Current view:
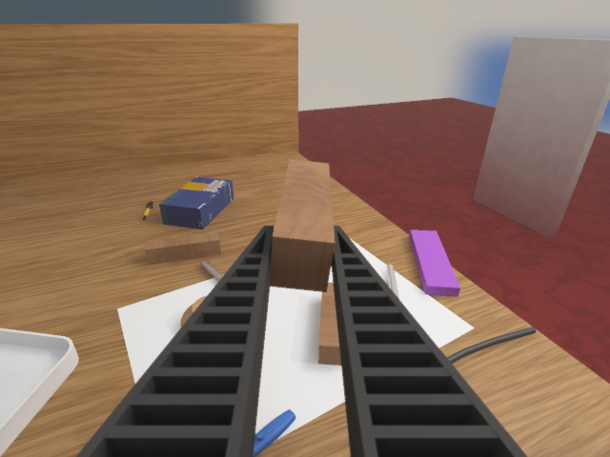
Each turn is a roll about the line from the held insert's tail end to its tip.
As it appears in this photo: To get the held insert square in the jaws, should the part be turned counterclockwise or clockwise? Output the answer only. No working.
Counterclockwise
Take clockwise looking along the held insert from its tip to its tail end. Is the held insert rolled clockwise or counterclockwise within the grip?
Counterclockwise
